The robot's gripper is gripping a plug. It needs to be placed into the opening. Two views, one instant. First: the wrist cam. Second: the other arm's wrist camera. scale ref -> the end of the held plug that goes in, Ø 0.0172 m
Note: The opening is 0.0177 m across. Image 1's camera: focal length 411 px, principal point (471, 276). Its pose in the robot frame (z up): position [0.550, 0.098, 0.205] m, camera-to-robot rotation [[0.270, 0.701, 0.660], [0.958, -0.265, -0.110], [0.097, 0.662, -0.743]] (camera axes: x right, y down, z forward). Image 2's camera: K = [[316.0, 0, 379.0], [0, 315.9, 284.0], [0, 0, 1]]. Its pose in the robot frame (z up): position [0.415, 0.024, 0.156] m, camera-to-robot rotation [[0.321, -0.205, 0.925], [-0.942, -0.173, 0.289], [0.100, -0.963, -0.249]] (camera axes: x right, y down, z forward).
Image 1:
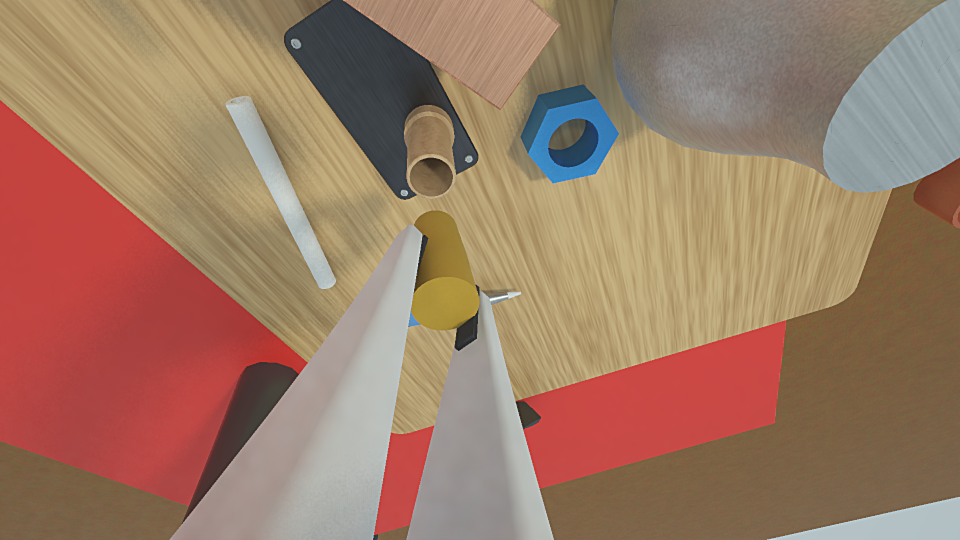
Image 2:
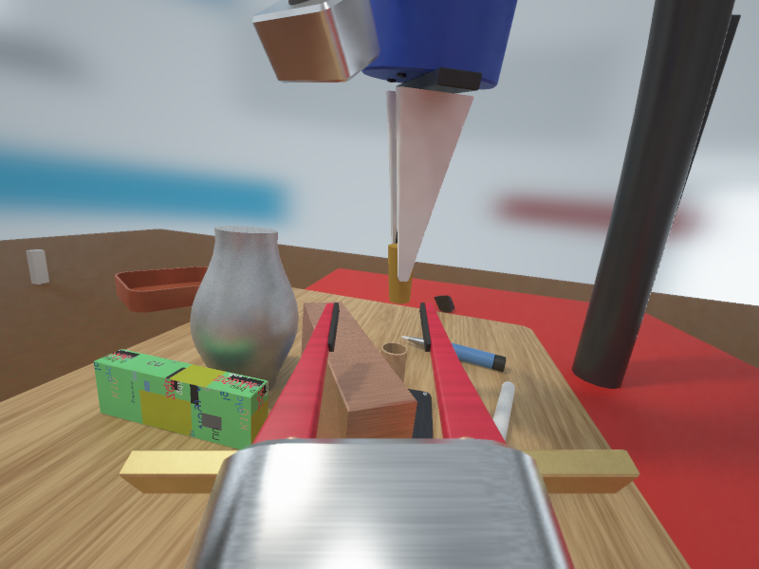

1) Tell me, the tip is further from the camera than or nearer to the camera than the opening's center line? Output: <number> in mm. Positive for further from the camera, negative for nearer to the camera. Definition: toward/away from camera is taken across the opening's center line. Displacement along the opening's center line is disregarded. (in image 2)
-0.5
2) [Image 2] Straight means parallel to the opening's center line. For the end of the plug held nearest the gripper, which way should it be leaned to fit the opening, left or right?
right
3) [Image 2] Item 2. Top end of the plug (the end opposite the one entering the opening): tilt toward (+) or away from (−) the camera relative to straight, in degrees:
4°
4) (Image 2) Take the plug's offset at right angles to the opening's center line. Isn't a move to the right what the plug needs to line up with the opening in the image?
Yes
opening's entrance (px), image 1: (431, 177)
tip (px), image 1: (435, 230)
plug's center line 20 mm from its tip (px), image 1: (439, 263)
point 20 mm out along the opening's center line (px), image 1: (432, 203)
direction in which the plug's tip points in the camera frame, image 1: [-0.14, -0.58, 0.80]
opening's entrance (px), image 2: (394, 348)
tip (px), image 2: (399, 300)
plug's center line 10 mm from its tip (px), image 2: (400, 286)
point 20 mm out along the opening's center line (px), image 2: (397, 323)
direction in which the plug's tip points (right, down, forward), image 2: [-0.01, 0.95, 0.30]
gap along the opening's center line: 38.3 mm
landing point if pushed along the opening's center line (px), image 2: (393, 348)
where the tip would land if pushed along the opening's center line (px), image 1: (432, 176)
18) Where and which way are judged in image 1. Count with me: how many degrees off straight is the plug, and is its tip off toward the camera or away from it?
6 degrees, away from the camera.
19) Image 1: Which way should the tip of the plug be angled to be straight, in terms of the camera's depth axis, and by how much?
Toward the camera, 6°
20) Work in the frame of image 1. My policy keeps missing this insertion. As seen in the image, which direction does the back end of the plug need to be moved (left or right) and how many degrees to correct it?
Left, 2 degrees
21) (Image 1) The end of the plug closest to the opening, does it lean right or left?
It leans left.
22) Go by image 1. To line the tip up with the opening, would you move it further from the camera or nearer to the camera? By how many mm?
0.8 mm further
